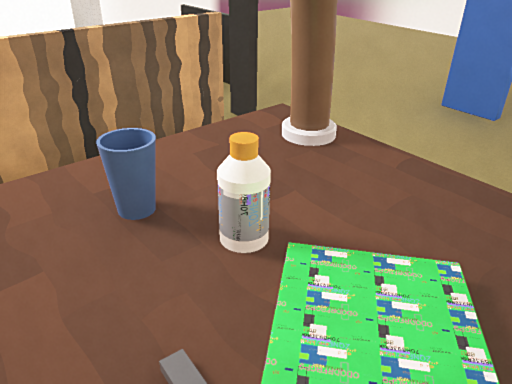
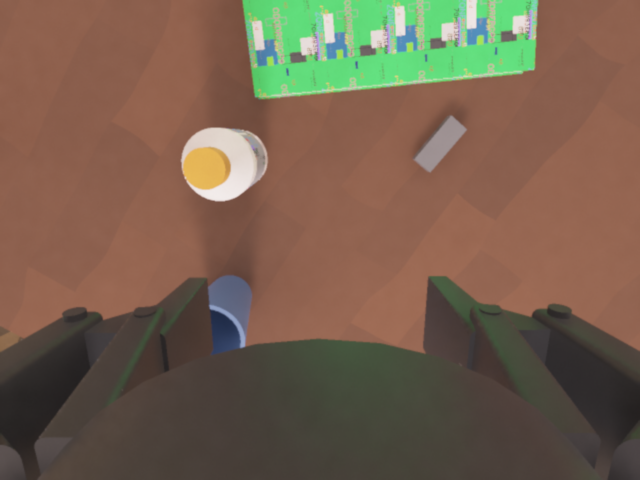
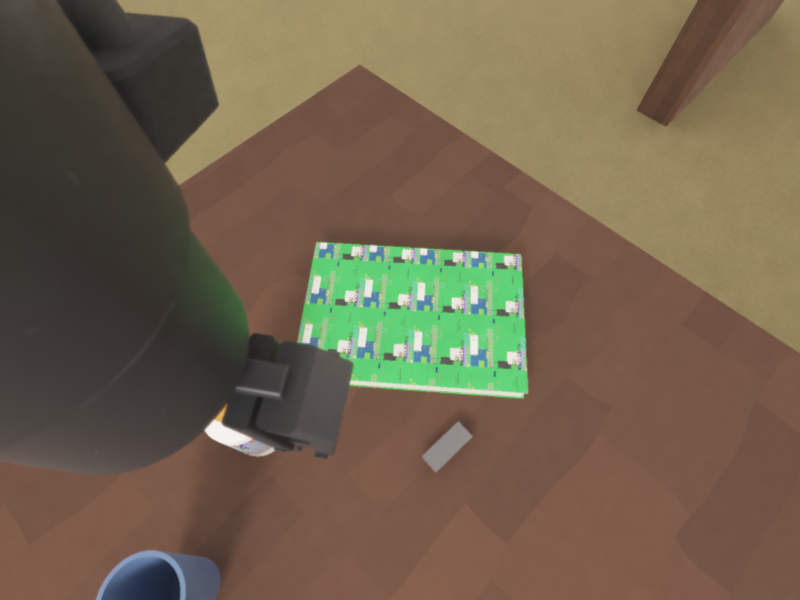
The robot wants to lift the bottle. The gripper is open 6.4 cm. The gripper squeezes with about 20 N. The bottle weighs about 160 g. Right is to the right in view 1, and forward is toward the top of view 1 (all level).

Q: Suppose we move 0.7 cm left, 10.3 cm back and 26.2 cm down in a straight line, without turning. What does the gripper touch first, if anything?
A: Nothing
